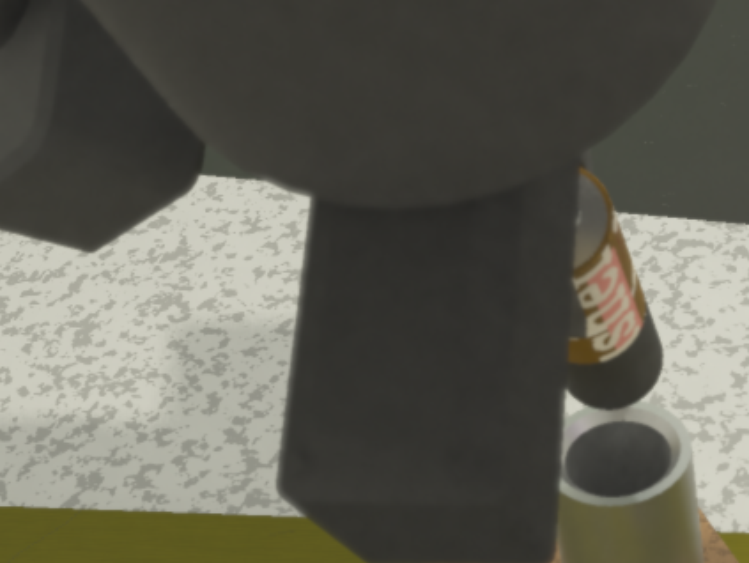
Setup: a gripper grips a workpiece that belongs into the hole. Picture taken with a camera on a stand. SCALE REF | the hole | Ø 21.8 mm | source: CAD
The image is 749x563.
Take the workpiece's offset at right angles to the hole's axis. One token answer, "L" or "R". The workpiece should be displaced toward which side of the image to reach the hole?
L

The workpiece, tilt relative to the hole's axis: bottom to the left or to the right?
Right

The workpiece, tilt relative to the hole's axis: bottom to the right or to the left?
Right

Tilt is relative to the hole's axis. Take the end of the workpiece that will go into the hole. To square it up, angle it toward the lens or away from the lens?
Toward the lens

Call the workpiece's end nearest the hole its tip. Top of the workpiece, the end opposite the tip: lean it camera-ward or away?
Away

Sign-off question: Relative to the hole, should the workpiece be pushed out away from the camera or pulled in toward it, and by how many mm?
In toward the camera, 4 mm

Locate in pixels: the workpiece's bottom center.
(610,359)

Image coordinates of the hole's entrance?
(616,451)

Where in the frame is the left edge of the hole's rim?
(563,458)

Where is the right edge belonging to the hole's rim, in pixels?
(670,443)

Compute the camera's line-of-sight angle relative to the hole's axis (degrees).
45.7

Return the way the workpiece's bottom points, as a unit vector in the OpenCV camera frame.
[0.16, 0.35, 0.93]

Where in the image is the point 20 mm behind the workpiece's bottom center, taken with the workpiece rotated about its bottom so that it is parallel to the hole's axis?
(599,281)

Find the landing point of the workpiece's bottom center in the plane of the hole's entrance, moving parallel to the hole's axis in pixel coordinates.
(621,435)
